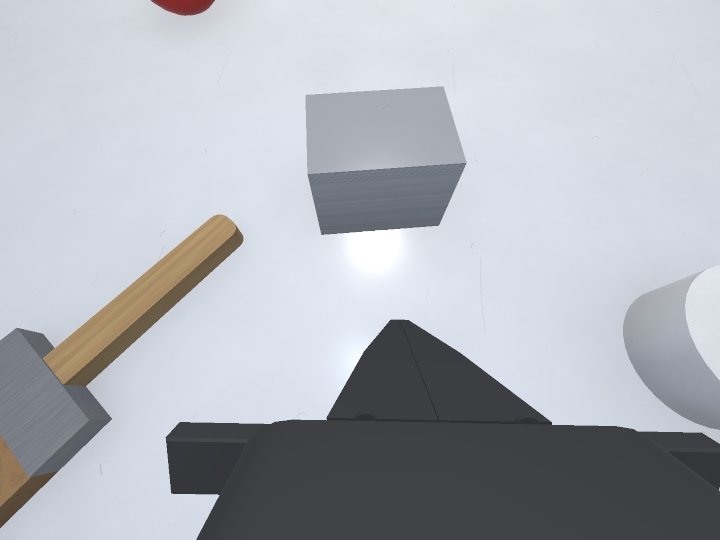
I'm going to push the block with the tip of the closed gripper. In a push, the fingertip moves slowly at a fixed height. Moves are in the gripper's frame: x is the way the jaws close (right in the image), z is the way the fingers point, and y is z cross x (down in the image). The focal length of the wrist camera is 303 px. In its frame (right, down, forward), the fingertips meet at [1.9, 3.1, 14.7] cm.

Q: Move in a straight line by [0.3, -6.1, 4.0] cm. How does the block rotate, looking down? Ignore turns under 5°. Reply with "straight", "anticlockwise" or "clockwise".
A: anticlockwise

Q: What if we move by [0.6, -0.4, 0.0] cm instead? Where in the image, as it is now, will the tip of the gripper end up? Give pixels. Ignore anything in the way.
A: [410, 325]

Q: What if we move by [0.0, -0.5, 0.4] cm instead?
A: [398, 320]
